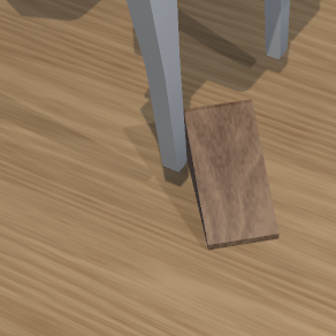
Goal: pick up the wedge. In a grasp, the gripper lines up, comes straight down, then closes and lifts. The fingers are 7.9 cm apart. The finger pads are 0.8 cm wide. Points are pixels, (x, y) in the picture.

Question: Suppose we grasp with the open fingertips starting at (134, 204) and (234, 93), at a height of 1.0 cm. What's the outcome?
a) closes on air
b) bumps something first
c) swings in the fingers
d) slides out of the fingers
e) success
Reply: d
